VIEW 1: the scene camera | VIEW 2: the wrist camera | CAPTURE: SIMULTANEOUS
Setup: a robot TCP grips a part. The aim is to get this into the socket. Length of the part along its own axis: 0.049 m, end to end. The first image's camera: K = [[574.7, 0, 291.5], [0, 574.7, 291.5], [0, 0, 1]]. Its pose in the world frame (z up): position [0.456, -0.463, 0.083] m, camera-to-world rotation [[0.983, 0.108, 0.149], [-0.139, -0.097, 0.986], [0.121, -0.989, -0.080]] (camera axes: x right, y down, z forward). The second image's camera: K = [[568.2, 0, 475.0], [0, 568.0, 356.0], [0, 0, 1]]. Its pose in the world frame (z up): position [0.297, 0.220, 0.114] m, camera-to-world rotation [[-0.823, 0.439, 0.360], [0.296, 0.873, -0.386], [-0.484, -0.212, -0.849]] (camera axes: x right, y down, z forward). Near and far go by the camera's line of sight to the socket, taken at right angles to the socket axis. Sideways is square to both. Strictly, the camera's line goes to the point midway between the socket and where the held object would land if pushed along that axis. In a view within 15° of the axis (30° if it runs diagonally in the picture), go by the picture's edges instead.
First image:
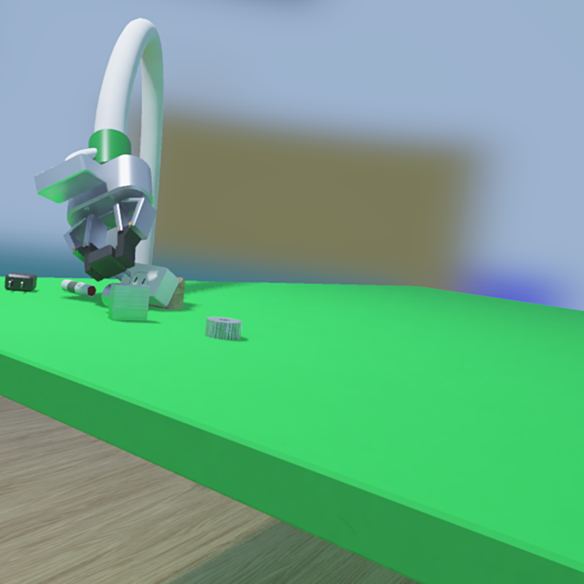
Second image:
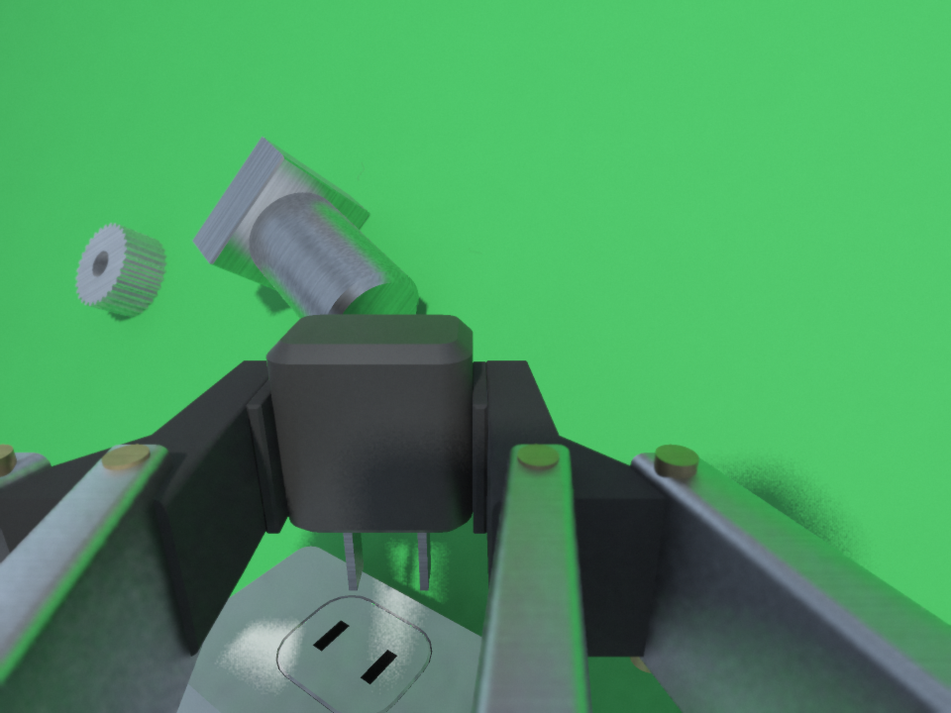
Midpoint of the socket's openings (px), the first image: (139, 280)
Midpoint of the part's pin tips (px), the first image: (125, 277)
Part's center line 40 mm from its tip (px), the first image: (103, 258)
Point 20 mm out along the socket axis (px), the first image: (129, 271)
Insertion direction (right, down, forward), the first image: [0.37, 0.49, 0.79]
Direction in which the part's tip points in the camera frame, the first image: [0.37, 0.49, 0.79]
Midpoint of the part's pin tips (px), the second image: (391, 579)
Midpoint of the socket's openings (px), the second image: (354, 650)
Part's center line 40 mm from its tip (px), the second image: (377, 379)
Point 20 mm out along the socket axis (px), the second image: (346, 566)
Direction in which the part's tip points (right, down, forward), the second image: [0.00, 0.93, 0.36]
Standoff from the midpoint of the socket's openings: 16 mm
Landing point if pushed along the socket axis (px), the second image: (395, 643)
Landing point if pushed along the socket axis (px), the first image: (134, 283)
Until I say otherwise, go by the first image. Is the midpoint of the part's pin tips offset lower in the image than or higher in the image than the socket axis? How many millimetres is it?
Lower, 7 mm
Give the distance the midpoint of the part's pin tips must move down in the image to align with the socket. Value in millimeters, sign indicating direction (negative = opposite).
-7
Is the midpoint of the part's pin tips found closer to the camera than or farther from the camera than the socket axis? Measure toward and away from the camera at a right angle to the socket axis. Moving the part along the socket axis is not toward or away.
Farther
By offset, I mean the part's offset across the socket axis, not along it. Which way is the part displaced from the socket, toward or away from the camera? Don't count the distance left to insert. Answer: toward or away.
away
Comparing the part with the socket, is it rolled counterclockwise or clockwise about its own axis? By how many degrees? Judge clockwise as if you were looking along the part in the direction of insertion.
Counterclockwise, 34°
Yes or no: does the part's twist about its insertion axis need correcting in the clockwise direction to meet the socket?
Yes
